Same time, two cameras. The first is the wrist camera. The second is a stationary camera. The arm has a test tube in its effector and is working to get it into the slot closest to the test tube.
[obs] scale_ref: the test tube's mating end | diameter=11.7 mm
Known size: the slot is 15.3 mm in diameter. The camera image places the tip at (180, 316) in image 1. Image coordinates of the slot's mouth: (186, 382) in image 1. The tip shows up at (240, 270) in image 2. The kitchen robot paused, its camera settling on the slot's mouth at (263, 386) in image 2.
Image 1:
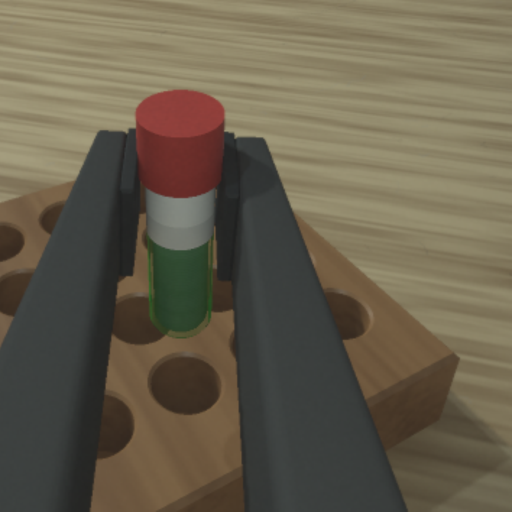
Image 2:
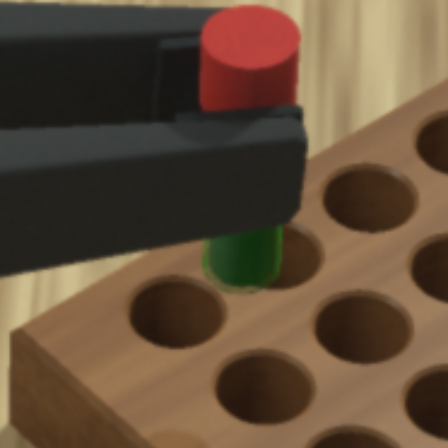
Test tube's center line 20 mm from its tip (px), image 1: (180, 237)
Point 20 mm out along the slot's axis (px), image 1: (189, 315)
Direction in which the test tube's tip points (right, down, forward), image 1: [0.02, 0.84, 0.55]
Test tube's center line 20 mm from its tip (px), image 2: (245, 172)
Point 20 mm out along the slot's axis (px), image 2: (272, 298)
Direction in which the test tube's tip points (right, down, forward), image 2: [0.06, 0.66, 0.75]
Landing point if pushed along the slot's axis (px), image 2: (230, 380)
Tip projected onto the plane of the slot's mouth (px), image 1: (177, 401)
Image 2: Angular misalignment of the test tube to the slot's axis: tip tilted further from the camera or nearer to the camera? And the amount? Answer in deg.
1 degree nearer
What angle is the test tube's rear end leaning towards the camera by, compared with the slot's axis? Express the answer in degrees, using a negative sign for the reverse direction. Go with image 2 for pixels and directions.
-1
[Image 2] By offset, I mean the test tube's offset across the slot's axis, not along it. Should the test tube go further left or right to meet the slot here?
right
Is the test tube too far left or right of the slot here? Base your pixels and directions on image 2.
left
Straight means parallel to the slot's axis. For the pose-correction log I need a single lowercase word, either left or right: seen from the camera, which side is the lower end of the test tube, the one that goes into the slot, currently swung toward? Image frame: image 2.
right
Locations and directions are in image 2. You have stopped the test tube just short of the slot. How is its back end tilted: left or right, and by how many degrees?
Left, 2°
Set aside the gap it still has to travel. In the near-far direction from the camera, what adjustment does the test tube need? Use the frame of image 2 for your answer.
Move it nearer the camera.
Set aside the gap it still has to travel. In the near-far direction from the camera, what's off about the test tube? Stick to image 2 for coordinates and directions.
It's too far from the camera.
